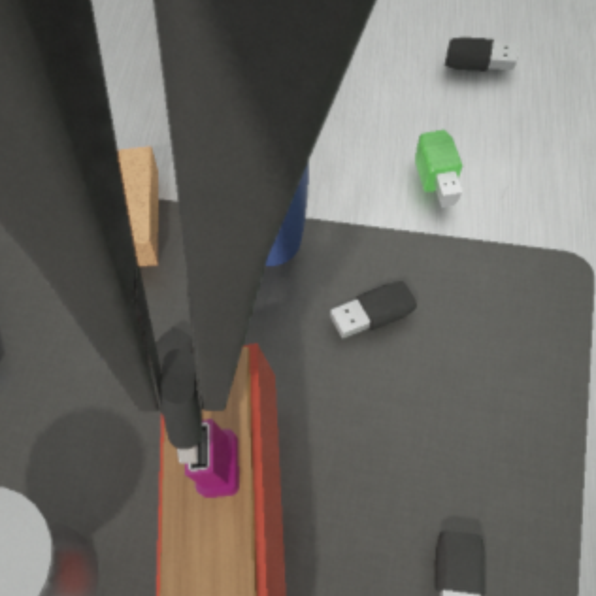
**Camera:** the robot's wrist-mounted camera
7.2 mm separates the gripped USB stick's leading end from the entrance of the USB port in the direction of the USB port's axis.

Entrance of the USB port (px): (198, 446)
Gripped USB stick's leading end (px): (189, 442)
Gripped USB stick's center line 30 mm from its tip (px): (179, 380)
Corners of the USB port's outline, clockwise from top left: (190, 426), (207, 424), (207, 467), (190, 469)
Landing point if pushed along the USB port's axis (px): (199, 451)
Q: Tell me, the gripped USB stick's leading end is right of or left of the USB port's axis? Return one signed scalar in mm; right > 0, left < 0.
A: +0.1
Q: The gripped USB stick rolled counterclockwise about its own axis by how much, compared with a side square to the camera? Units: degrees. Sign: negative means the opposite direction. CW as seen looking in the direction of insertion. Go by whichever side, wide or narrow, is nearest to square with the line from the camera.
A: -10
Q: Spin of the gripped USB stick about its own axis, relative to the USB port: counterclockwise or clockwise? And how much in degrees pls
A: 0 deg
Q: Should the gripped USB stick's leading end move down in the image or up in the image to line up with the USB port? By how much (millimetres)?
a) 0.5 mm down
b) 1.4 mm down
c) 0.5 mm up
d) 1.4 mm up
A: d
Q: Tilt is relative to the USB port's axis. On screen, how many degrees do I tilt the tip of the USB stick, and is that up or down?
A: 5°, up
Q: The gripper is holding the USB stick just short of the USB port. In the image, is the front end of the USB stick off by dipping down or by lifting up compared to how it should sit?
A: down
